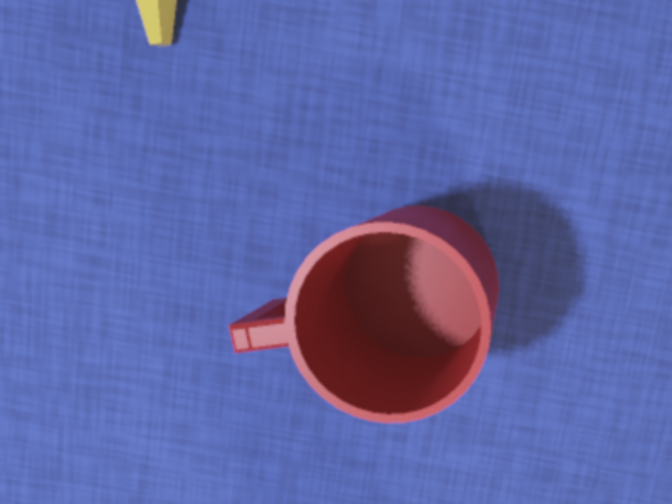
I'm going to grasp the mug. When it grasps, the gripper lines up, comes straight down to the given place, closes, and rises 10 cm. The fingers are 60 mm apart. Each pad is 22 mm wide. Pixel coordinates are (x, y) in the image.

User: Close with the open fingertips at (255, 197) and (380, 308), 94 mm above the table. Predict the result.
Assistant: The fingers miss it, and close on air.
